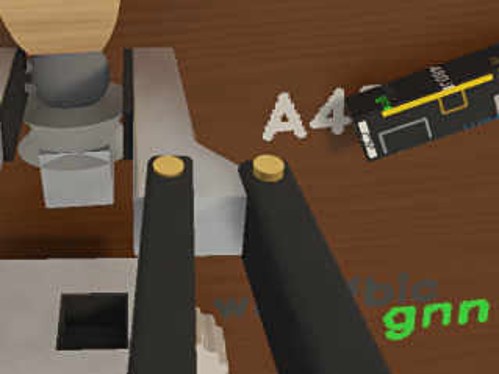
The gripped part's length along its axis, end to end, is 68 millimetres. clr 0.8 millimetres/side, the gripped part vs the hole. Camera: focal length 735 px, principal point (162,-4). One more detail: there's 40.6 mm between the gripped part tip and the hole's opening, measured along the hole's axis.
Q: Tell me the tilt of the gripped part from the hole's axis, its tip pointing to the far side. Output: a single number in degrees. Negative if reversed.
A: 1
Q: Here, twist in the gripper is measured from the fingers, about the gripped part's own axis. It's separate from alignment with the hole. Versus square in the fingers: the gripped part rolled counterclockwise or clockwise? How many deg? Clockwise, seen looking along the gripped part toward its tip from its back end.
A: 0°
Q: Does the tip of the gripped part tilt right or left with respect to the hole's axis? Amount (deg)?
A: 4° right
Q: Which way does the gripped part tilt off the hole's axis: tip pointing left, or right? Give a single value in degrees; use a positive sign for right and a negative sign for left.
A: 4
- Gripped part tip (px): (81,185)
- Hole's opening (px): (93,320)
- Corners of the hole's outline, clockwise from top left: (63,295), (126,294), (126,347), (58,348)
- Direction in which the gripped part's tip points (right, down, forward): [0.04, 0.90, 0.43]
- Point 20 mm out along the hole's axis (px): (92,256)
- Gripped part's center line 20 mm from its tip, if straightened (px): (79,107)
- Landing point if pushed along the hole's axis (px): (85,320)
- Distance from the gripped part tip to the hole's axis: 2.0 mm
